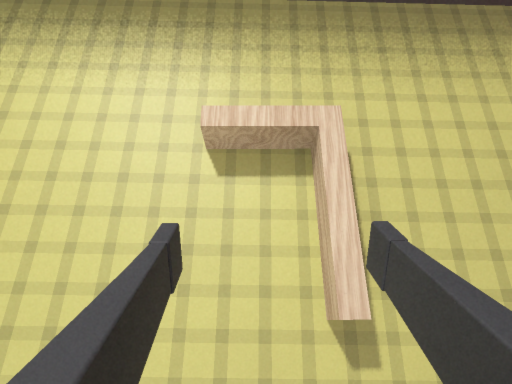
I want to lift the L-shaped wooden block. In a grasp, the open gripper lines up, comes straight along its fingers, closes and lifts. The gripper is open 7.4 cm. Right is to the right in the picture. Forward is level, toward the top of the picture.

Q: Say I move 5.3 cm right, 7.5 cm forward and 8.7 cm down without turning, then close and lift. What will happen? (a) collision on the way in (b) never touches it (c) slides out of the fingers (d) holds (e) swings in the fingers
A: d
